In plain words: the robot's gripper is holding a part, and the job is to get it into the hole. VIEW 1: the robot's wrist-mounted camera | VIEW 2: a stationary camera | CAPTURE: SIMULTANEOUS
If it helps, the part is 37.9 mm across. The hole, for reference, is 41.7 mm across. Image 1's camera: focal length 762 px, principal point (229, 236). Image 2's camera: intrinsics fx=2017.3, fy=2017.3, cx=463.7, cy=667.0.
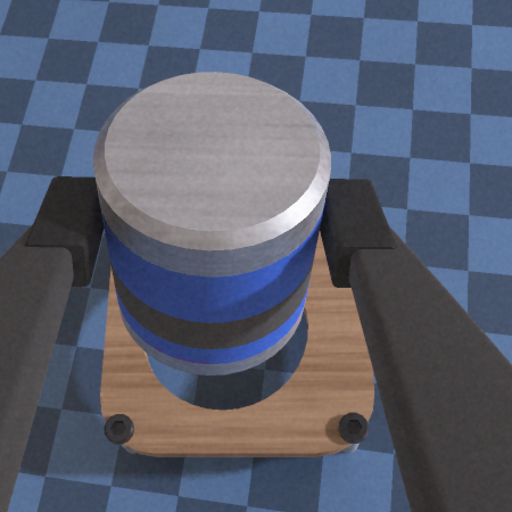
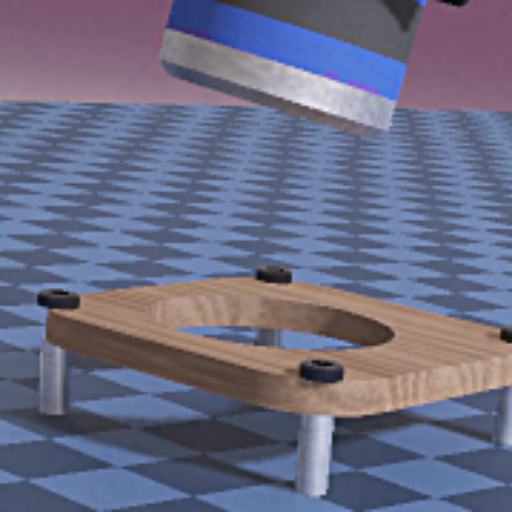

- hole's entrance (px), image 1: (224, 326)
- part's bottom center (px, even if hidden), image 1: (211, 295)
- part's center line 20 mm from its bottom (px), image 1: (212, 237)
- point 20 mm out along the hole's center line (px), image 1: (217, 297)
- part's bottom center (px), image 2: (270, 107)
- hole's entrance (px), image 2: (271, 321)
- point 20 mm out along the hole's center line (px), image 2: (281, 201)
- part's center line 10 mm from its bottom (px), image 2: (287, 45)
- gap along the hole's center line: 35.1 mm
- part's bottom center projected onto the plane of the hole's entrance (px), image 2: (253, 324)
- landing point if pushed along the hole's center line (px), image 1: (225, 346)

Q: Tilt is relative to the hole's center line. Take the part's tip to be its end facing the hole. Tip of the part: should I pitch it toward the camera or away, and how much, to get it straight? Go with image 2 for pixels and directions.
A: Away, 5°

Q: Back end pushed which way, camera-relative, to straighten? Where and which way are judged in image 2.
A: Toward the camera.

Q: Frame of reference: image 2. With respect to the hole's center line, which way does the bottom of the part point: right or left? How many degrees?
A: 11° left

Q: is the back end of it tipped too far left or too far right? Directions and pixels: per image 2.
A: right

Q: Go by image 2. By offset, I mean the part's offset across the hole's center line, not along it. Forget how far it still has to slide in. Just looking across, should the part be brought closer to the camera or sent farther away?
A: farther away

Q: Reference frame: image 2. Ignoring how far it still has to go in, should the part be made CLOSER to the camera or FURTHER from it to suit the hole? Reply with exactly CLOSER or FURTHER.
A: FURTHER
